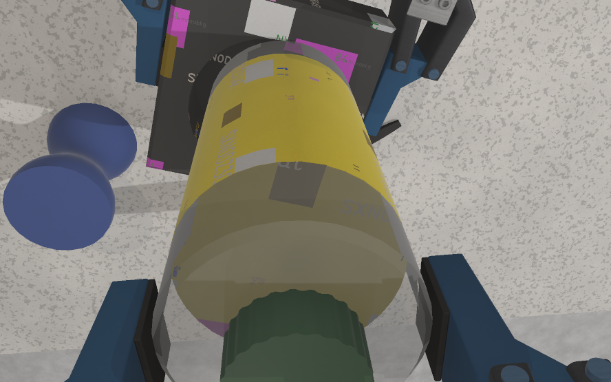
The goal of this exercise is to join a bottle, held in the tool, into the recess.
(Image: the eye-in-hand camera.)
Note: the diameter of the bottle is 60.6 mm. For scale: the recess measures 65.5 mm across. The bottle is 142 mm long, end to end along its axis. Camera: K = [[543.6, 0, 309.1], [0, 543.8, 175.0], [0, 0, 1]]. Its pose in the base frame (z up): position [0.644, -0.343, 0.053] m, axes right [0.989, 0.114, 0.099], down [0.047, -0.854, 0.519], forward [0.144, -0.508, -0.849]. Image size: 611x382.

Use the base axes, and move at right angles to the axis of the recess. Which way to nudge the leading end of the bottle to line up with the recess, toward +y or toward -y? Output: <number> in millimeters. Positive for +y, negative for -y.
-3
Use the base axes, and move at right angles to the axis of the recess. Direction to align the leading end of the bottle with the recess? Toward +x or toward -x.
-x
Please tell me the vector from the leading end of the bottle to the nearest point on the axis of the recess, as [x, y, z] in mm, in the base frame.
[-6.3, -3.3, -0.1]
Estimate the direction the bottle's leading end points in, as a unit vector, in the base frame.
[0.04, -0.03, -1.00]
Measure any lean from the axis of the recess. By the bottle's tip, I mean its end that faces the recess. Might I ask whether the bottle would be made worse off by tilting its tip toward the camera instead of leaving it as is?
No
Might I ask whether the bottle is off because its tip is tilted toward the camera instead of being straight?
No
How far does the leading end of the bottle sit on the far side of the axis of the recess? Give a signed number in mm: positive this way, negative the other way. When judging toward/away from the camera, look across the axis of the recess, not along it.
-2
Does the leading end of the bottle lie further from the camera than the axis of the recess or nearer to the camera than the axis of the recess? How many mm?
nearer, 2 mm
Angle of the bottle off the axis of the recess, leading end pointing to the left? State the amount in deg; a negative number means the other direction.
-1
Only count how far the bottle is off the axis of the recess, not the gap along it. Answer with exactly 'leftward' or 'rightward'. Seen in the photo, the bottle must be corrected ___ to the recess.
leftward
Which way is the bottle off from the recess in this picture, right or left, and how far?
Right, 7 mm
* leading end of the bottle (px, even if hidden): [281, 110]
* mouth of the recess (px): [266, 114]
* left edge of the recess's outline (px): [189, 117]
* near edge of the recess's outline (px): [261, 38]
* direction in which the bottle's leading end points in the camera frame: [-0.07, -0.49, 0.87]
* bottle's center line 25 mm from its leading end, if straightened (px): [283, 137]
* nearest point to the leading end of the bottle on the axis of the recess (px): [266, 116]
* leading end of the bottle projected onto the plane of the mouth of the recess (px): [281, 108]
